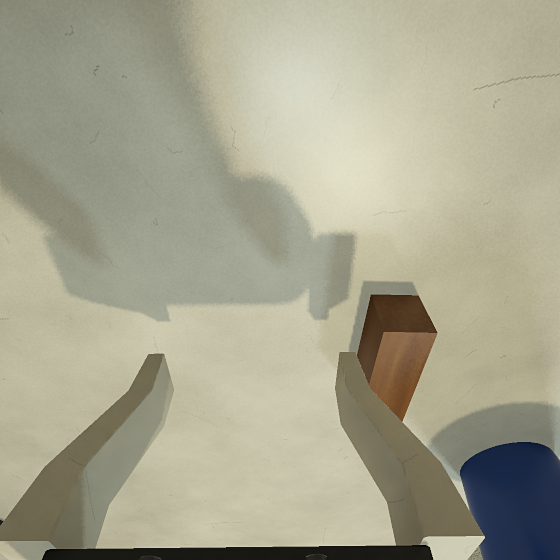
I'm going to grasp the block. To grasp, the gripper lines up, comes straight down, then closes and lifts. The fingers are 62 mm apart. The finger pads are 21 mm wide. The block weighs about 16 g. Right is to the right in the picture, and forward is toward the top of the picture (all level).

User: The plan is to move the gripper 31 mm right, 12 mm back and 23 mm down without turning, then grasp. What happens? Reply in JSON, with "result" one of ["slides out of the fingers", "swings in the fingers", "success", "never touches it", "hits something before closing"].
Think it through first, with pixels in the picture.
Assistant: Open fingertips: (257, 348) and (397, 346)
Their height above the table: 6 mm
Way in: a finger hits the block at (413, 390).
Answer: {"result": "hits something before closing"}
